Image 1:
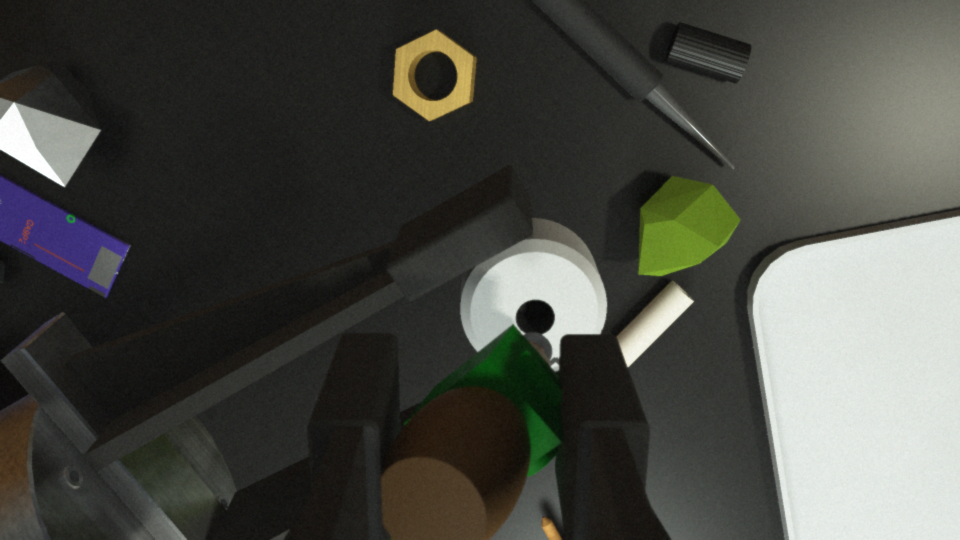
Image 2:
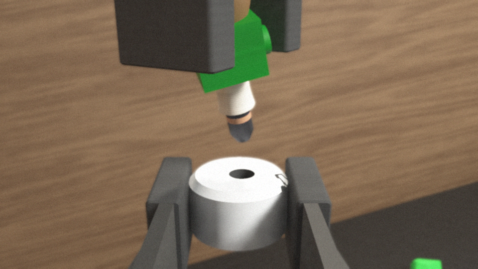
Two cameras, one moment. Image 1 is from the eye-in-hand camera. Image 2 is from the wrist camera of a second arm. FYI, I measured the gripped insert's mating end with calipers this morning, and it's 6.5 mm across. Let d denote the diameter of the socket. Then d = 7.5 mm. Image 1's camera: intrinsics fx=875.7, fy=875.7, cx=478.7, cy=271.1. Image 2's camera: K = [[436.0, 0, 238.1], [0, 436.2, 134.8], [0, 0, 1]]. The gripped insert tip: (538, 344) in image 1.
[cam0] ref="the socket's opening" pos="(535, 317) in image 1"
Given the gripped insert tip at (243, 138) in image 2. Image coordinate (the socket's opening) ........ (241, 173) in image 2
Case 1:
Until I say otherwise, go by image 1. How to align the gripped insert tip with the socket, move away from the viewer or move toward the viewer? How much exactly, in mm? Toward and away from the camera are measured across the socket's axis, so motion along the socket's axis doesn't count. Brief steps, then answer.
Image 1: tip at (538, 344), socket at (535, 317)
Image 2: tip at (243, 138), socket at (241, 173)
Let g be the gap along the axis, d the offset away from image 1's camera, and s the offset to the right in image 1
s ≈ -0.2 mm
In image 1 it looks 4.7 mm out along the axis: 0.39 g + 0.92 d = 4.7
In image 2 it looks 9.6 mm out along the axis: 0.92 g - 0.15 d + 0.37 s = 9.6
Solving: g = 10.6 mm, d = 0.6 mm
=> 0.6 mm toward

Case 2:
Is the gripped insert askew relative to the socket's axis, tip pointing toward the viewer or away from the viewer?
away

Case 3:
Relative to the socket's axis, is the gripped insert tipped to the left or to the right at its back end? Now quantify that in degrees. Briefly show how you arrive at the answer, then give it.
Tip at (538, 344)
50 mm back along its center line: (441, 492)
If it were straight, that would be at (563, 511)
The difference has a component of 118.4 px to the left
At about 8.03 px/mm, that's 118.4 / 8.03 = 14.7 mm
Its back end leans asin(14.7 / 50) = 17° that way, so its tip points to the right
=> 17° left

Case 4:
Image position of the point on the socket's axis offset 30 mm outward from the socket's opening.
(546, 391)

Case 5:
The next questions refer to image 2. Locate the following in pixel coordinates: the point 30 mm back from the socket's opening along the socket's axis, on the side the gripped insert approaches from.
(241, 66)

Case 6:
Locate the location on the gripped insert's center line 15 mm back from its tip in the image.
(232, 89)

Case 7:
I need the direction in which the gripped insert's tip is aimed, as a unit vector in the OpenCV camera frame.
[0.18, 0.82, 0.54]

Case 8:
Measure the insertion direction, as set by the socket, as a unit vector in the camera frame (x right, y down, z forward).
[0.01, 0.95, 0.32]

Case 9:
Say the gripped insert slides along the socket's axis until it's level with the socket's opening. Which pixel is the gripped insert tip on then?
(243, 174)

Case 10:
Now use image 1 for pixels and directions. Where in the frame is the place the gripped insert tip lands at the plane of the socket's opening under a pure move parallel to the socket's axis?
(534, 320)

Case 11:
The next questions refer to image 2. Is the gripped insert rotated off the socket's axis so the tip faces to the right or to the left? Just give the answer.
right

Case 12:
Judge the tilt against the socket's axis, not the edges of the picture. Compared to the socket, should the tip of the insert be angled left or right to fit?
Left.
